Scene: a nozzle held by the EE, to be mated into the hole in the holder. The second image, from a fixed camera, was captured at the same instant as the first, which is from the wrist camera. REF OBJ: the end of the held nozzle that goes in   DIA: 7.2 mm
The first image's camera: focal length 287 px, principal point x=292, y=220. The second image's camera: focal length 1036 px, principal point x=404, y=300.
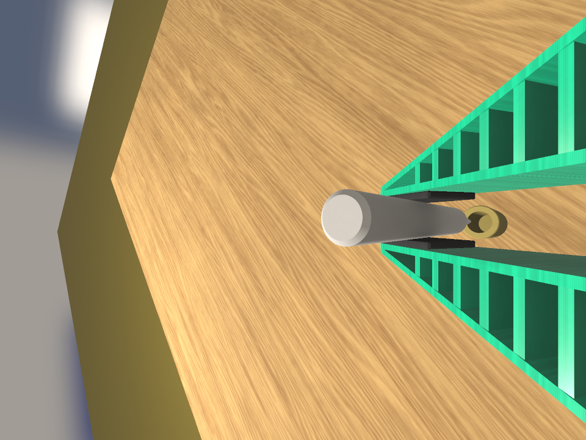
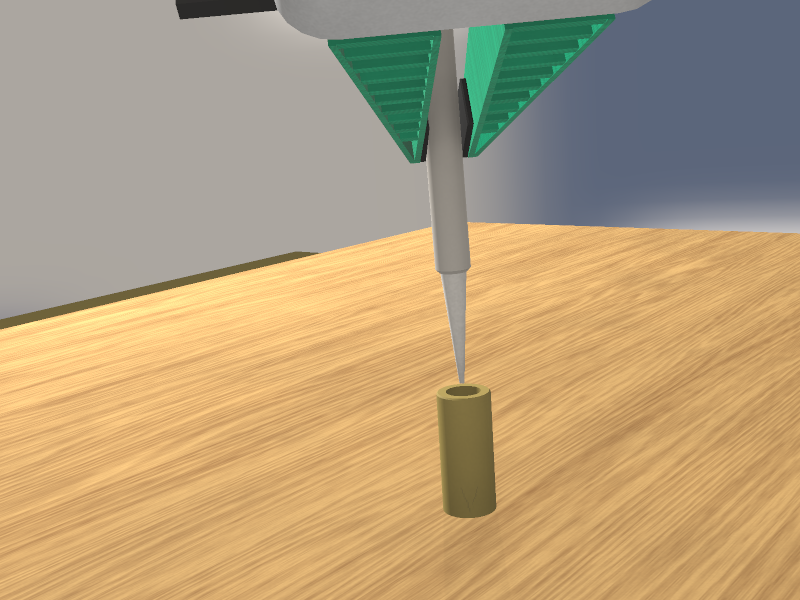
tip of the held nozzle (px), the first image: x=469, y=221
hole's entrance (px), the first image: x=479, y=222
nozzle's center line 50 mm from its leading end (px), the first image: x=438, y=220
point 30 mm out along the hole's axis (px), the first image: x=465, y=219
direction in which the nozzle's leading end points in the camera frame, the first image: [0.66, 0.01, 0.75]
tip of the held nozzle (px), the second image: x=462, y=382
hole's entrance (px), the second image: x=463, y=390
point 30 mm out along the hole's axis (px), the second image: x=457, y=284
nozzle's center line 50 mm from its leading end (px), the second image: x=448, y=204
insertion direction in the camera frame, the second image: [0.06, 0.98, 0.20]
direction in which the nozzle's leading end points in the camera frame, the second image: [0.09, 0.98, 0.20]
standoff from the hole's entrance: 1.3 mm
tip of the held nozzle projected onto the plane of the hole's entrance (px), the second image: x=462, y=387
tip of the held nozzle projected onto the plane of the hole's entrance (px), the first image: x=469, y=221

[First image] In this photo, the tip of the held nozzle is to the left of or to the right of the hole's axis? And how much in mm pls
left, 3.6 mm

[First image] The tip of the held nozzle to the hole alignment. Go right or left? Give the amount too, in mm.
right, 3.6 mm

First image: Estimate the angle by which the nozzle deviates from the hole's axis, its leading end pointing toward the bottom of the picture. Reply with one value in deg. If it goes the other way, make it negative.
-1

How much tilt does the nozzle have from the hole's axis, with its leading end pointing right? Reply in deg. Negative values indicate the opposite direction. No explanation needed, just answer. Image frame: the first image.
0

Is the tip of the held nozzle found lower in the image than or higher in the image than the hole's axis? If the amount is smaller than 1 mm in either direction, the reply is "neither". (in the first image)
neither
